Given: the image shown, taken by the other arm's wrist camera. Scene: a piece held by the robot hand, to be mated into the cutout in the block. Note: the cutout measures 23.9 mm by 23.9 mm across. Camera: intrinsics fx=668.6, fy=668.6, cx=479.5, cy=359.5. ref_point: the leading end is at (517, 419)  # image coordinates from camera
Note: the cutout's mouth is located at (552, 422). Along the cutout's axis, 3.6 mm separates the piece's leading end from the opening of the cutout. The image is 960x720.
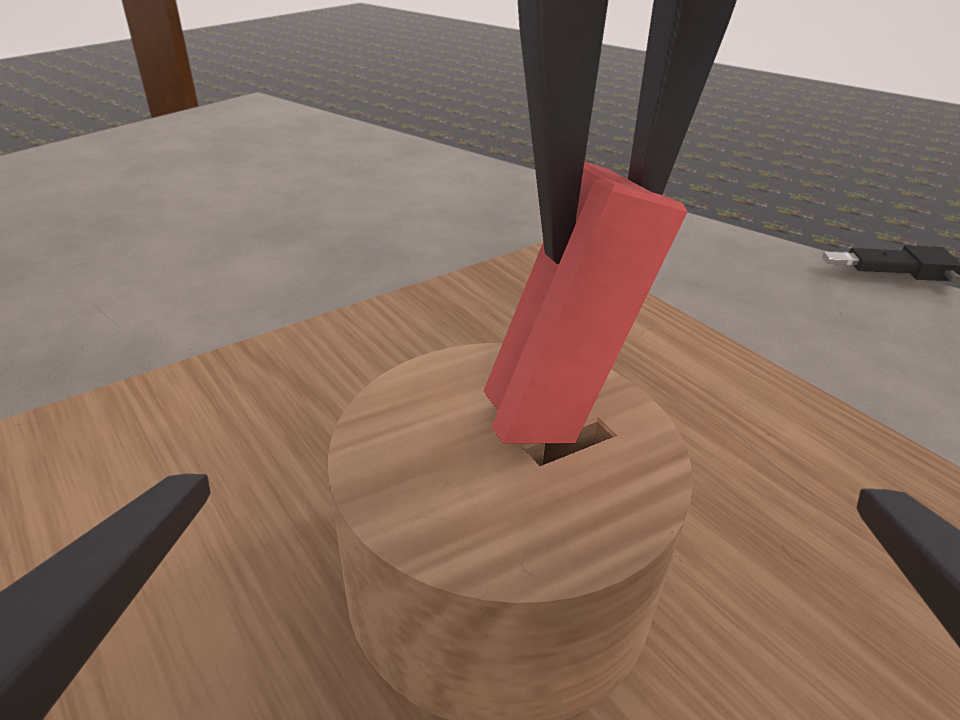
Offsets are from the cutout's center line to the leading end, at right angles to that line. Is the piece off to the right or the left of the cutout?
It's off to the left.
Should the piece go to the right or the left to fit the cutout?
It should go to the right.
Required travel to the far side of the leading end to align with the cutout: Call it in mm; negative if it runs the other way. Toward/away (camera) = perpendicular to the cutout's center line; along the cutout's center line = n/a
4.8
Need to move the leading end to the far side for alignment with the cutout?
yes
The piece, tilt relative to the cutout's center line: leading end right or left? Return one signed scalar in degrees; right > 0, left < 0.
-16
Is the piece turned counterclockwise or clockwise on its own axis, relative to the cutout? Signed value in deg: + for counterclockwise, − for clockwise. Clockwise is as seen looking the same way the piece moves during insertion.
-4
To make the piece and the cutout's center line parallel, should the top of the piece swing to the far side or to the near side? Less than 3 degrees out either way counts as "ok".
near side
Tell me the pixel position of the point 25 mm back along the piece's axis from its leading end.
(552, 339)
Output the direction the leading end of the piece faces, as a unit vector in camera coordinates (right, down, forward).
[-0.33, 0.85, 0.41]
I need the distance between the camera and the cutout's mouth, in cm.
18.6 cm
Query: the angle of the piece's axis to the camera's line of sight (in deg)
63 degrees
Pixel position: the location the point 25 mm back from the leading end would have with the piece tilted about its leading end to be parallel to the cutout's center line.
(523, 343)
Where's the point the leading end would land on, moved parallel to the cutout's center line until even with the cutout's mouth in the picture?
(516, 429)
